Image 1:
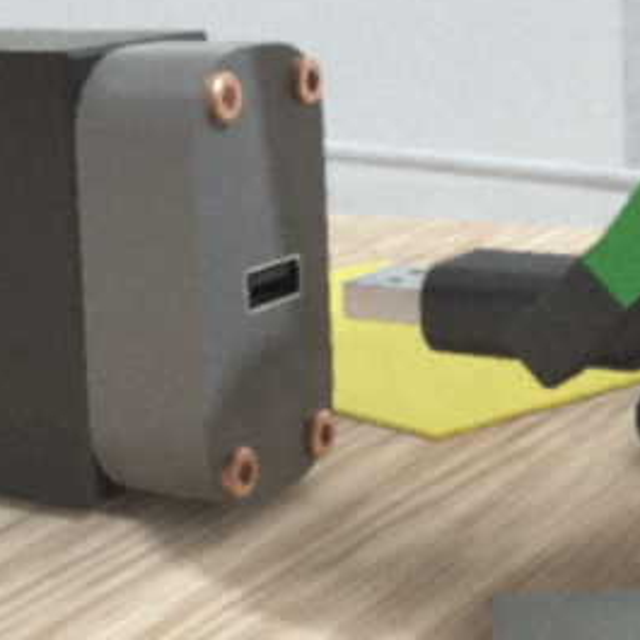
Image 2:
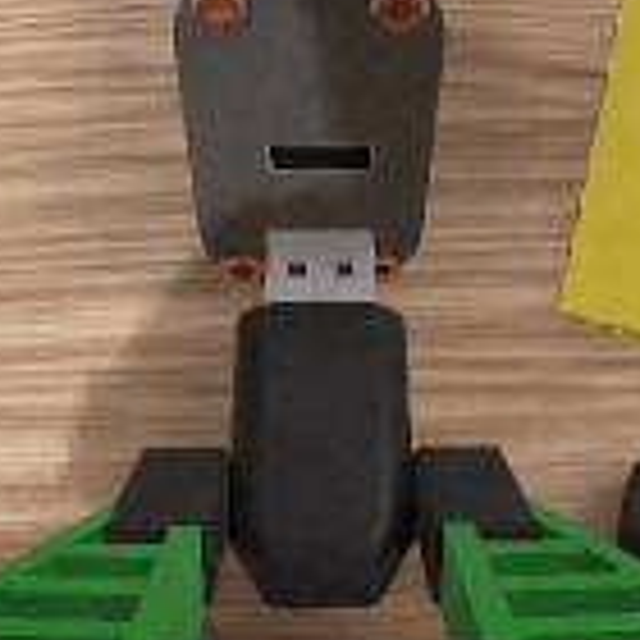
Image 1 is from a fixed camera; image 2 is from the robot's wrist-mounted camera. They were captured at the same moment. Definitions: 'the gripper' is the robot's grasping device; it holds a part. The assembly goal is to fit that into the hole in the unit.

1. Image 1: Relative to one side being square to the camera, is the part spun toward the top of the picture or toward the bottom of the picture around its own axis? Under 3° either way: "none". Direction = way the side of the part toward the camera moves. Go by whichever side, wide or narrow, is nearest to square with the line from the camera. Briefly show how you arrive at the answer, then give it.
Across its leading end, its midline runs from x=365, y=272 to x=366, y=309
Square to the camera, that would run from x=367, y=272 to x=364, y=309
So it's rolled about 13° toward the bottom of the picture
Answer: Down
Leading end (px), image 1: x=365, y=290
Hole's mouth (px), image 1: x=273, y=283
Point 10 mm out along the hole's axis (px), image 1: x=342, y=289
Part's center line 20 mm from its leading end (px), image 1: x=515, y=304
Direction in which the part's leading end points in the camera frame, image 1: [-0.83, -0.01, 0.56]
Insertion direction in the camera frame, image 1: [-0.83, -0.01, 0.56]
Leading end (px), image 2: x=320, y=241
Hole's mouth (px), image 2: x=320, y=156
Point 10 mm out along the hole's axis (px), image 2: x=320, y=219
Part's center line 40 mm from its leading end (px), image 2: x=322, y=570
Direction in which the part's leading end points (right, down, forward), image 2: [-0.03, -0.85, 0.52]
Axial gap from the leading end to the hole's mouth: 13.4 mm
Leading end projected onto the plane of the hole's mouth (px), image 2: x=320, y=156
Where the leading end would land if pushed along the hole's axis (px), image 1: x=273, y=282
